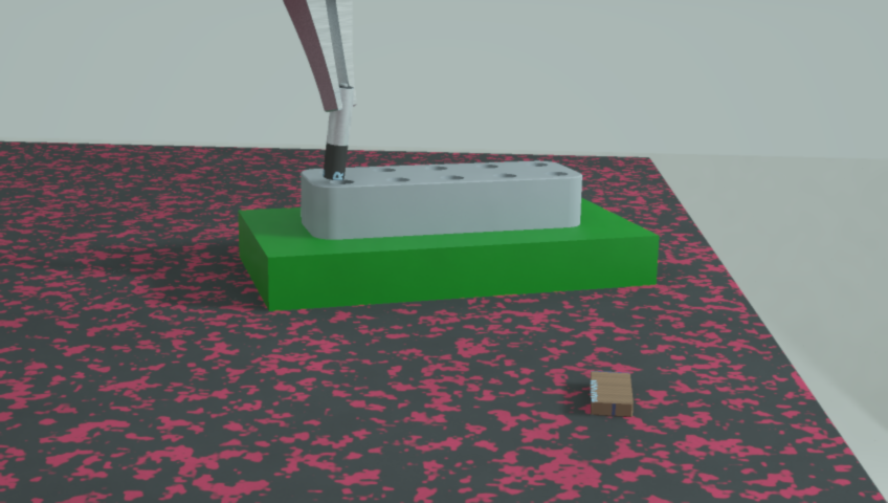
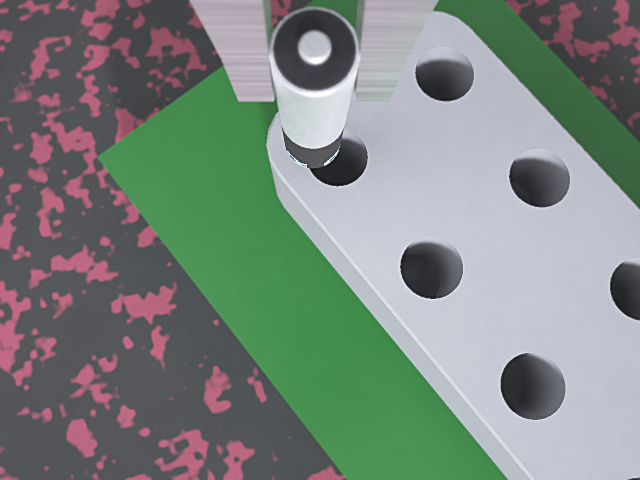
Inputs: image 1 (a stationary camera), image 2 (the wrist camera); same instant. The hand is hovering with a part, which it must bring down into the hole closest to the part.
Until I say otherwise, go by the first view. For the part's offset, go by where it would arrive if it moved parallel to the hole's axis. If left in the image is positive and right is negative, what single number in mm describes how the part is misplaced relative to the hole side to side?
+4 mm
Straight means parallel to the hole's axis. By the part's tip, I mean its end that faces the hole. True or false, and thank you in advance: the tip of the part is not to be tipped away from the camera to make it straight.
True
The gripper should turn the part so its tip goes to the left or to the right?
So the tip goes to the right.
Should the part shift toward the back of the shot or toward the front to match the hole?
Toward the back
